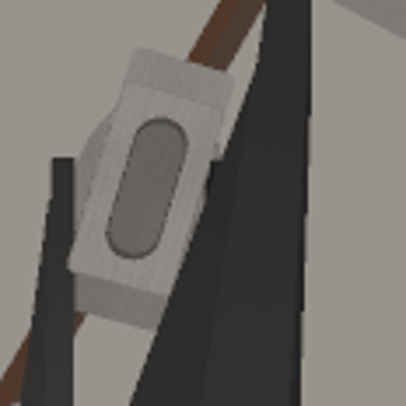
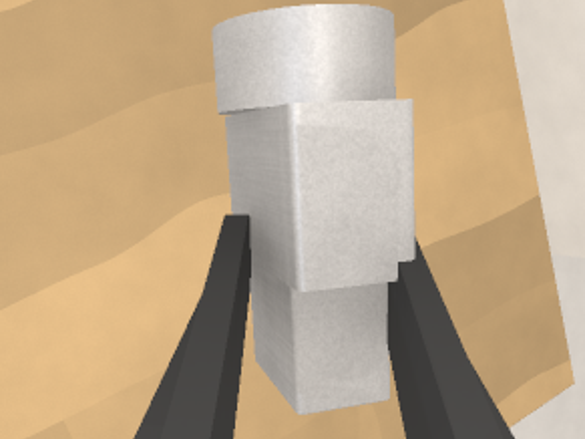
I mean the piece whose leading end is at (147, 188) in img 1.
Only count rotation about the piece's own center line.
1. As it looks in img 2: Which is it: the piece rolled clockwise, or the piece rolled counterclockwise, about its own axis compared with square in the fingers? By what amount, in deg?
counterclockwise, 16°
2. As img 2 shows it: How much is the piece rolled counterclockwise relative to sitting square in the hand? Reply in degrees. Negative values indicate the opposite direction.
16
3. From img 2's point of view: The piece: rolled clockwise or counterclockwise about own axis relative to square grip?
counterclockwise
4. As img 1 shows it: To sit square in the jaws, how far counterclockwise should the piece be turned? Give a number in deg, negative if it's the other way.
16
